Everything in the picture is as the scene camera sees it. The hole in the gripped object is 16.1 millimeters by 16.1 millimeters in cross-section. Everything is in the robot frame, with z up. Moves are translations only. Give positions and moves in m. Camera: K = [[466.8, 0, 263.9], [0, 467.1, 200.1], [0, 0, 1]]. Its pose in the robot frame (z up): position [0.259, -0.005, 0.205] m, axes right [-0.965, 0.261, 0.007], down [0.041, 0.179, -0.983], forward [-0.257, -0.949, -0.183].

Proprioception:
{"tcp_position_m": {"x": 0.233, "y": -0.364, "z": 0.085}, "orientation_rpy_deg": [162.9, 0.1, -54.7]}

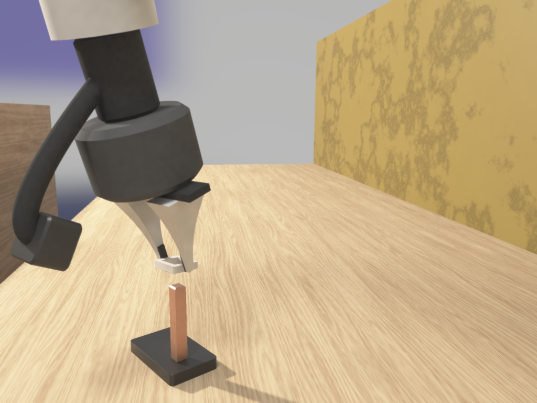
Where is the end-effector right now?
{"x": 0.233, "y": -0.364, "z": 0.085}
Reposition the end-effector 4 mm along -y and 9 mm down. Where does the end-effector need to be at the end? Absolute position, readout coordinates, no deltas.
{"x": 0.233, "y": -0.368, "z": 0.076}
